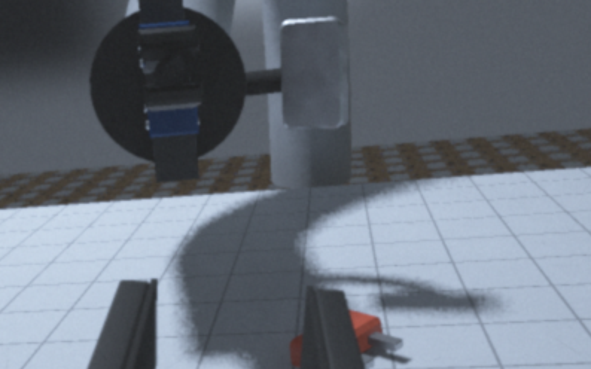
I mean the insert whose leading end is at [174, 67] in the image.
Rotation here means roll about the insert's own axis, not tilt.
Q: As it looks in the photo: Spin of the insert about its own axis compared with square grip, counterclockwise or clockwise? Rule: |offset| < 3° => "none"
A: Counterclockwise

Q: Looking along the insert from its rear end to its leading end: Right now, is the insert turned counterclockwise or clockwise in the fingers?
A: Clockwise

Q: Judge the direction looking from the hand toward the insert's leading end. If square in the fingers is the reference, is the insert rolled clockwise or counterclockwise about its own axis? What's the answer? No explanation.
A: Clockwise
